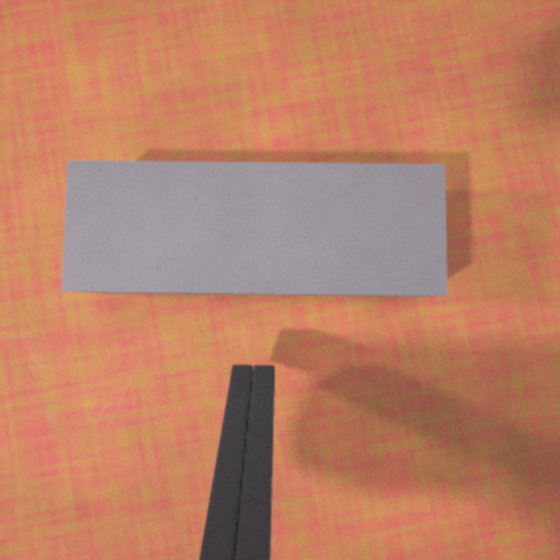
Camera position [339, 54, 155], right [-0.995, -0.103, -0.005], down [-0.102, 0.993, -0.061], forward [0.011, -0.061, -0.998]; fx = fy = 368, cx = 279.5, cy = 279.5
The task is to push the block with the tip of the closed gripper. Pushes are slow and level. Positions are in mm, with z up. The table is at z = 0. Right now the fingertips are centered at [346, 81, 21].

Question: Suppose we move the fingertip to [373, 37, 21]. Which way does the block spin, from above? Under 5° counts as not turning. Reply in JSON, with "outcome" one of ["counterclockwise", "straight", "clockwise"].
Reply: {"outcome": "clockwise"}

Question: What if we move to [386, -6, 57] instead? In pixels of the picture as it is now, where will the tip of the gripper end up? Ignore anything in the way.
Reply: [132, 71]
